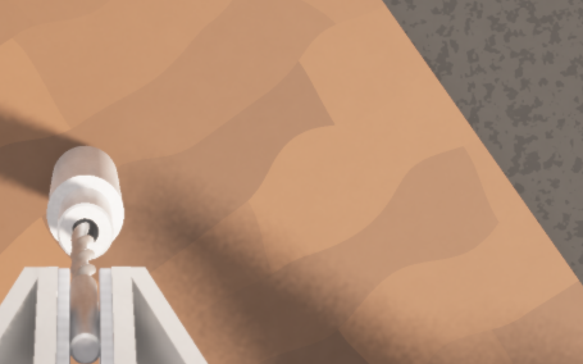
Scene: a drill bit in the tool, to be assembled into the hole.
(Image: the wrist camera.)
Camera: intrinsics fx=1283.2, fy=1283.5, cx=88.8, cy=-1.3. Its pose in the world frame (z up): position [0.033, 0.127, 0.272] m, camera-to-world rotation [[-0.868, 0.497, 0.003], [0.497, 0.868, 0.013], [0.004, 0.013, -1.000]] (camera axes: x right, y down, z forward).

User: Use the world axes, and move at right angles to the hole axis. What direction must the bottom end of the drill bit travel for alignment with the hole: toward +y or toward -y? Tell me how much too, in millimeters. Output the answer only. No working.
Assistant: 0 mm
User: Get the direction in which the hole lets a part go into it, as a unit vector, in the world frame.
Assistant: [0.00, 0.00, -1.00]
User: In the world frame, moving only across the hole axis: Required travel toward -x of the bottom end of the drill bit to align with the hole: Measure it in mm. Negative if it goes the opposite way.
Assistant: 0
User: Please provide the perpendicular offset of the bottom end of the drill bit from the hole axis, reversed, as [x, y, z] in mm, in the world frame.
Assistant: [-0.4, 0.2, 0.0]
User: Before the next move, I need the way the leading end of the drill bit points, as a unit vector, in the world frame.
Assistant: [-0.01, -0.03, -1.00]
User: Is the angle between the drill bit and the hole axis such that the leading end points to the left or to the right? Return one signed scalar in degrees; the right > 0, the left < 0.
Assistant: -0.5
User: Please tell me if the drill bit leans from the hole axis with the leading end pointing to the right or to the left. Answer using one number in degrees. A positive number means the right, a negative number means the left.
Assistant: -0.5
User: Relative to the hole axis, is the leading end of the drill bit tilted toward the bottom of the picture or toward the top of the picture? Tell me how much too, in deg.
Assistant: up, 1.4°
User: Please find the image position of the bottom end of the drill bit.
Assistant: (82, 232)
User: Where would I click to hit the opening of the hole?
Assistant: (85, 232)
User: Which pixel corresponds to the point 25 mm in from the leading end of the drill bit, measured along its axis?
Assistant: (83, 272)
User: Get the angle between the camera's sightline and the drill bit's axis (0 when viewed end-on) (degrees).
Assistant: 12.5°
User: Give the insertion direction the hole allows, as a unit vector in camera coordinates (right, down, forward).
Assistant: [0.00, -0.01, 1.00]
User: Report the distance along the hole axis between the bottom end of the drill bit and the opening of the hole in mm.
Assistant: Can't tell exactly from nearly end-on: probably 0 to 8 mm. A side view would settle it.
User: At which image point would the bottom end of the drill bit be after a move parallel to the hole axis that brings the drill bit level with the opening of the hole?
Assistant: (82, 232)
